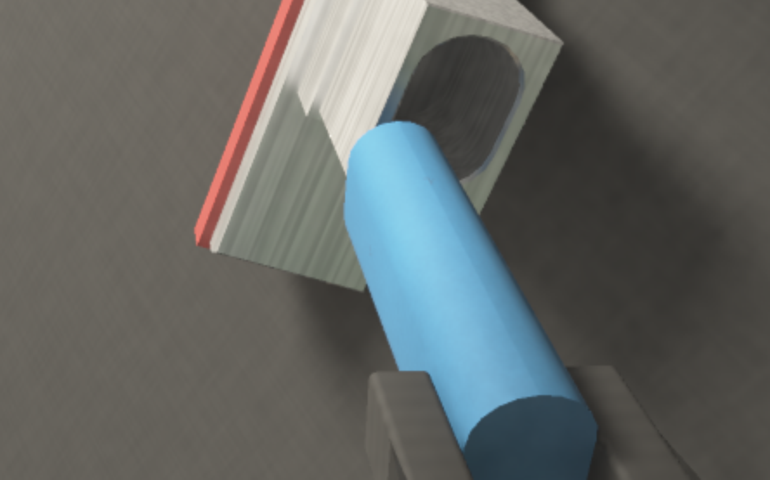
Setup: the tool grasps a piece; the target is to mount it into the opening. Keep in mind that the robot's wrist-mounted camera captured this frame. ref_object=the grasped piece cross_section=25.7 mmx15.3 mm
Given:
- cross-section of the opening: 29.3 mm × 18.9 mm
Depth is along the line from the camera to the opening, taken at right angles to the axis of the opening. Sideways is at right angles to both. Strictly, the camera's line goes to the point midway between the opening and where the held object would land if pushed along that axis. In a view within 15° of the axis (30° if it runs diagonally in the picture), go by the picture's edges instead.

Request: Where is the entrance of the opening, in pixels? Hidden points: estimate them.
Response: (454, 114)
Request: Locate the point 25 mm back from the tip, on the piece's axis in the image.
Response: (440, 292)
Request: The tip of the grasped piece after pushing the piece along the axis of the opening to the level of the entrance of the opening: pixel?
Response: (377, 157)
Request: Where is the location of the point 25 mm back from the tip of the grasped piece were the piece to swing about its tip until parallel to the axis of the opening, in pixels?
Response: (436, 277)
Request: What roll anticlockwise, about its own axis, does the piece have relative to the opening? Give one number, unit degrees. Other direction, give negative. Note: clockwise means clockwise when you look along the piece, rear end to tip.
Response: 19
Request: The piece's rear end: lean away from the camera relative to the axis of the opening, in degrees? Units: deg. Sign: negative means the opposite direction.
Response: 6
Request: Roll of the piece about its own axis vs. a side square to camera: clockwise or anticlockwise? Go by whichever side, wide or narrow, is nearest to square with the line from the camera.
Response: Clockwise
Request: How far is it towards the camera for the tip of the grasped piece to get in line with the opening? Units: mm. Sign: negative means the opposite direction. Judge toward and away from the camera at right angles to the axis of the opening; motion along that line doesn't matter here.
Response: 0.4
